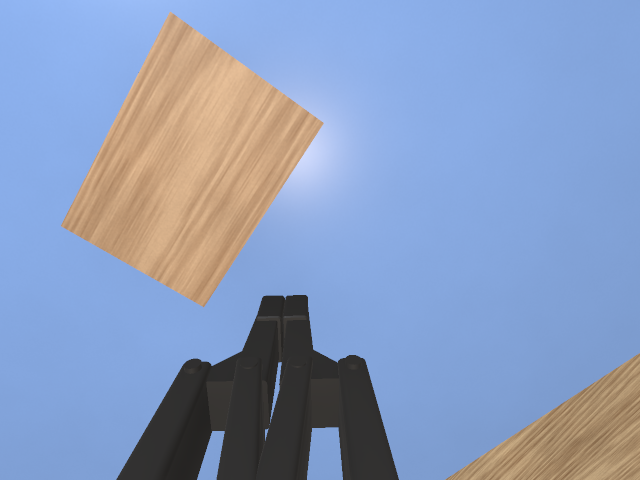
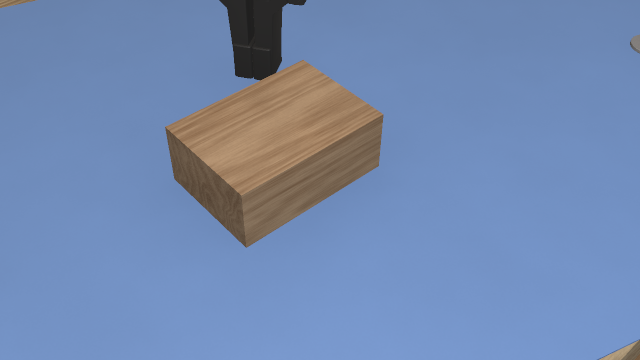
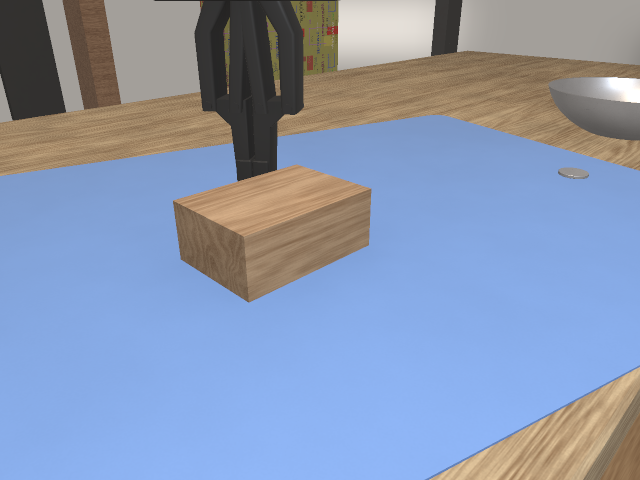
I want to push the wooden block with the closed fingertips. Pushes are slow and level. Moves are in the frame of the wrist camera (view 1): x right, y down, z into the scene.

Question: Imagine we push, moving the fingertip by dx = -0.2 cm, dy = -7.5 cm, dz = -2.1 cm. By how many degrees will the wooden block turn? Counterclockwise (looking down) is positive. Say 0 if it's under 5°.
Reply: 28

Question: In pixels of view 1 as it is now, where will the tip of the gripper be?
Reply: (274, 114)

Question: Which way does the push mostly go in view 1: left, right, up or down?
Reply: up

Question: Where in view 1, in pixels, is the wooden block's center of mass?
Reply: (202, 172)

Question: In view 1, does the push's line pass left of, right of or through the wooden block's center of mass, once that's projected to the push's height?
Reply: Right of it
